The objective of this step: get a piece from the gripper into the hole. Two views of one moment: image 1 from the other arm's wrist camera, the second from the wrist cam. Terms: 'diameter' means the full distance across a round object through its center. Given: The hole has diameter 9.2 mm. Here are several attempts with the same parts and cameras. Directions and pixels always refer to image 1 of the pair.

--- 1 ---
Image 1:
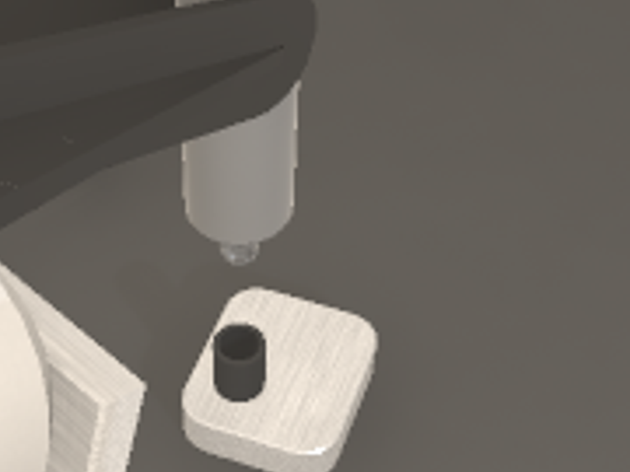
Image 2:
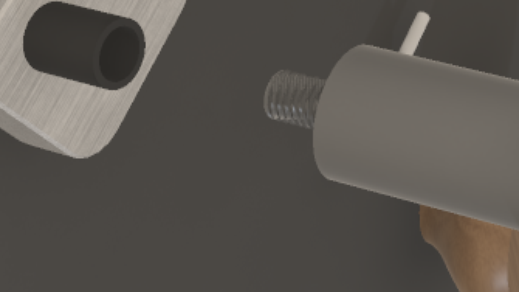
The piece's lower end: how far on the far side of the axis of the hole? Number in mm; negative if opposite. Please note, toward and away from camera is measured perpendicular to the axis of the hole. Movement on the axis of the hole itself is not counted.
0.0

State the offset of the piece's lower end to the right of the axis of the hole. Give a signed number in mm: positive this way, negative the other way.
0.0

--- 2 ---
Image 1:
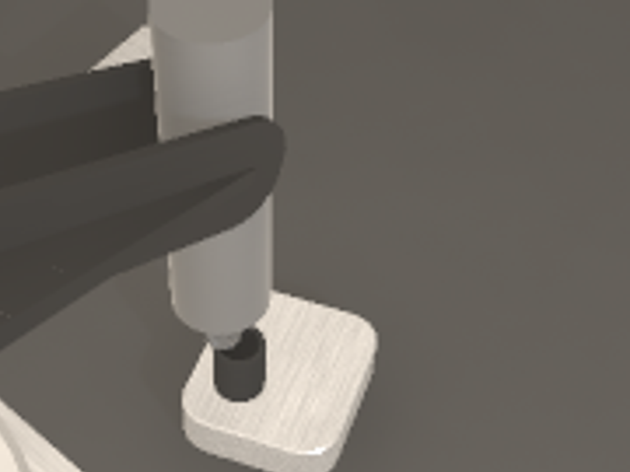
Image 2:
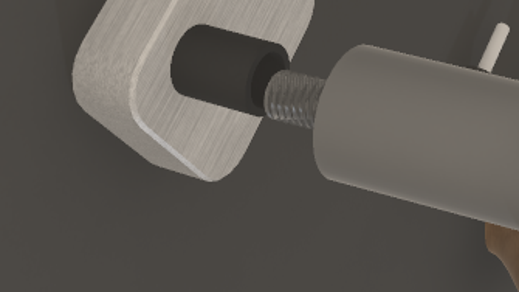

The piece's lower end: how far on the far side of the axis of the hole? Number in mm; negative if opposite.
-1.5

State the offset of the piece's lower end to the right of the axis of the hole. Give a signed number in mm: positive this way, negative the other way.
-3.7

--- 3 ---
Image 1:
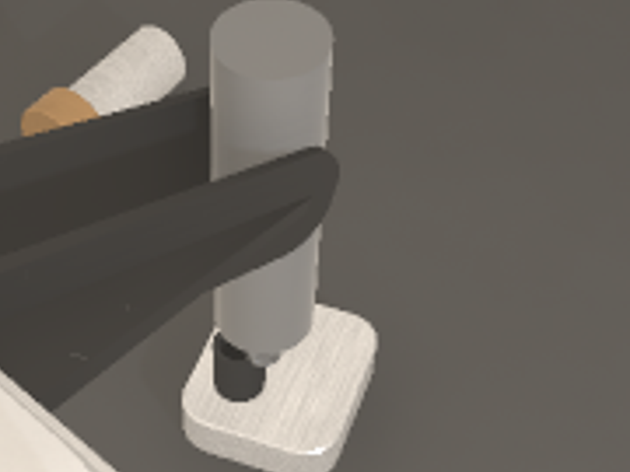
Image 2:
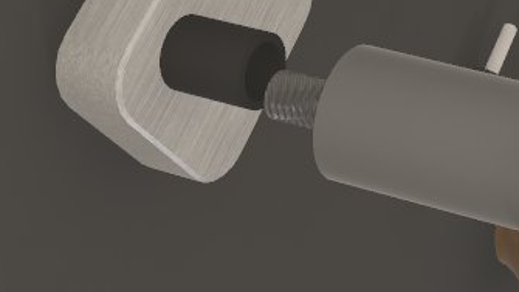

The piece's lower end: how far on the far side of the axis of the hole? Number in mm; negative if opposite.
-2.7

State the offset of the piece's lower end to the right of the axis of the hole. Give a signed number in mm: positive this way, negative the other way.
5.4

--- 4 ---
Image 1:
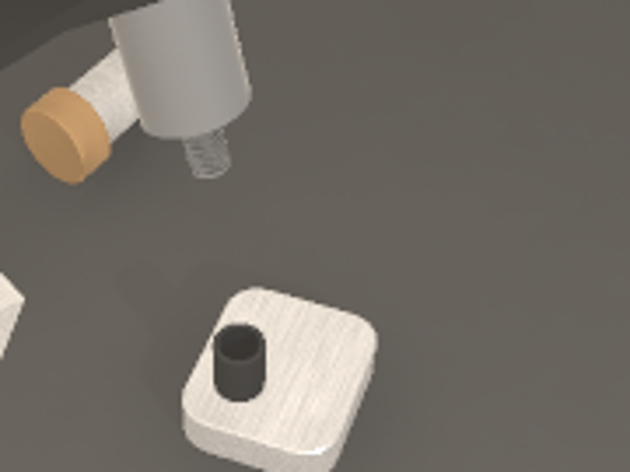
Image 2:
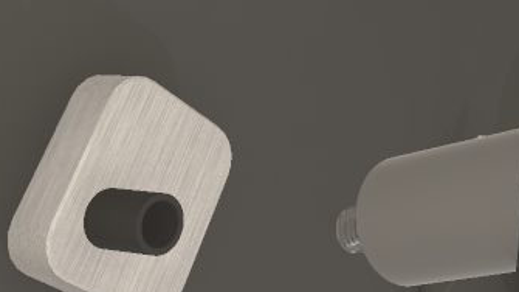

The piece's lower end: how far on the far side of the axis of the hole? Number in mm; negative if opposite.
3.2

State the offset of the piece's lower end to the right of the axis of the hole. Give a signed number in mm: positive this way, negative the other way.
-5.1

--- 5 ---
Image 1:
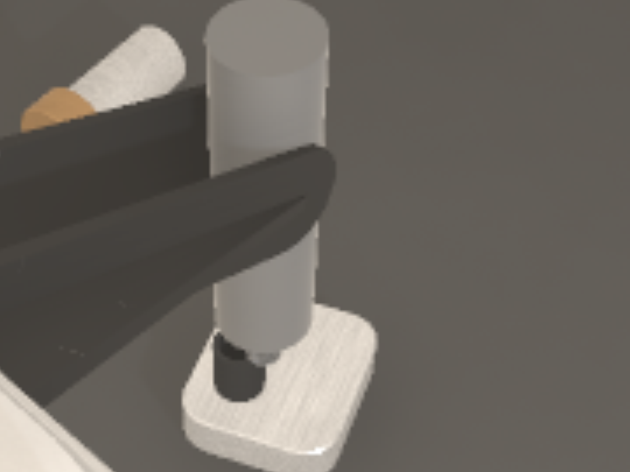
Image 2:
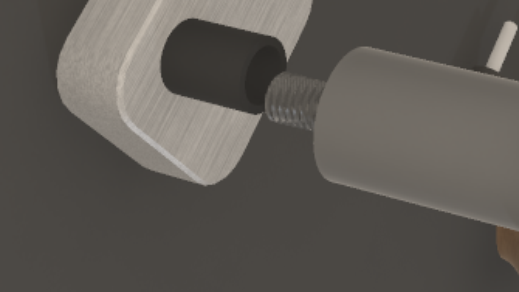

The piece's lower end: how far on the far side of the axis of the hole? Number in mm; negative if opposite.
-2.6

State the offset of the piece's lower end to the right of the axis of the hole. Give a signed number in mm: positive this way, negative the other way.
5.3
